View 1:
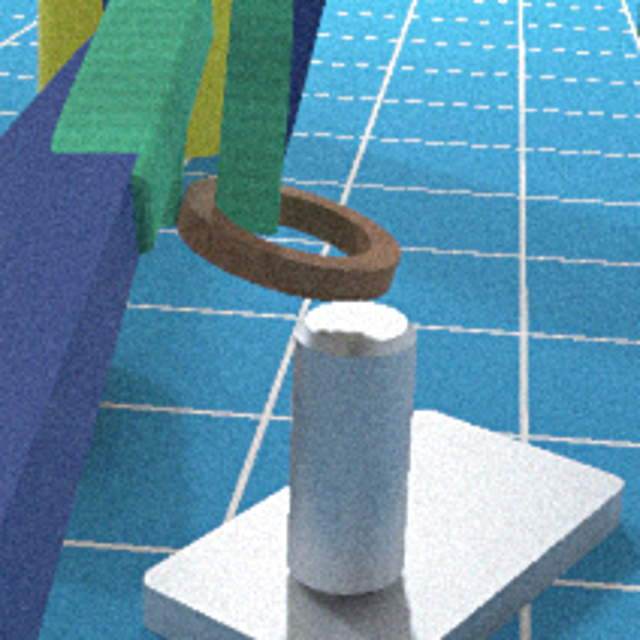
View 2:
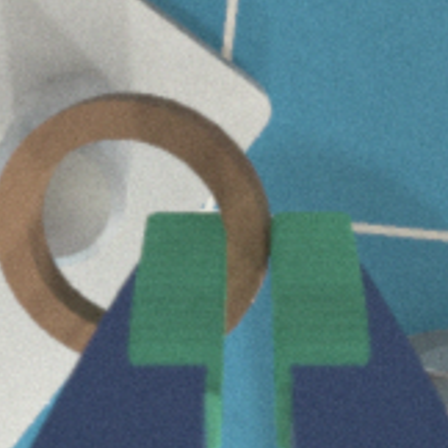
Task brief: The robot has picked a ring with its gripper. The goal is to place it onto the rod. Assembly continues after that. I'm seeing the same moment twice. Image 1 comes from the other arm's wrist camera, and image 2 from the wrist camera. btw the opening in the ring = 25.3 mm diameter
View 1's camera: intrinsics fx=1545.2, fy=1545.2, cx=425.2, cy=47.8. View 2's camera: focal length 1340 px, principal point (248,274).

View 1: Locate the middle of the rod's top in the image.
(356,321)

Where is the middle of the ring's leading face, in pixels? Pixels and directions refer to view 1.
(284,253)

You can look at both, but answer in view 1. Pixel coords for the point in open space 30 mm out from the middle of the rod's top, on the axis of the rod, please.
(364,138)

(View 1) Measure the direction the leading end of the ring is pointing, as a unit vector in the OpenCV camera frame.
[-0.31, 0.94, 0.18]

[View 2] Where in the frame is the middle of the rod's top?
(52,202)

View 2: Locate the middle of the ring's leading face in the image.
(138,226)

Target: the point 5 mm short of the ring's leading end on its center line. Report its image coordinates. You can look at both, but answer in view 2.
(126,238)

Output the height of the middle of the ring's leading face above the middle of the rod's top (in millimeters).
10.9 mm

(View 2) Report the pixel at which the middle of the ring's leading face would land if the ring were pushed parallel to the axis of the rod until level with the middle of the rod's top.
(140,202)

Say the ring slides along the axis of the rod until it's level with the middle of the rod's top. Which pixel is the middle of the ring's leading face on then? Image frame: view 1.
(281,319)

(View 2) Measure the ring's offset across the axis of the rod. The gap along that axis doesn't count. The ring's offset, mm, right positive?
11.5 mm

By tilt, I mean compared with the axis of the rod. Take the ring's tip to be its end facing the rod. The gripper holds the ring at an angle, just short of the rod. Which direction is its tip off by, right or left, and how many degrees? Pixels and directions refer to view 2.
Right, 14.3 degrees

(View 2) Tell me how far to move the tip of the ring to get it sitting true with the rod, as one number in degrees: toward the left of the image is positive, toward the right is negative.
14.3°

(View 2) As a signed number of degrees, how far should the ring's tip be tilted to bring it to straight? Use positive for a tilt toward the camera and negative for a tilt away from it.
-4.0°

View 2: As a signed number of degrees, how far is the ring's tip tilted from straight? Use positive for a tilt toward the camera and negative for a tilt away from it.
+4.0°
